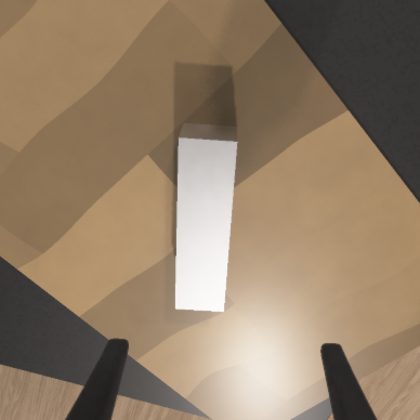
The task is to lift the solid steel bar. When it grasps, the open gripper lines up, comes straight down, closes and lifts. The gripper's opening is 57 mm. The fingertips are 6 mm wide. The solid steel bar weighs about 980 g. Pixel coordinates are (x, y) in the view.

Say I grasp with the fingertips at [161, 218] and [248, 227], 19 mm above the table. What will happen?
It's held firmly, and lifts cleanly.
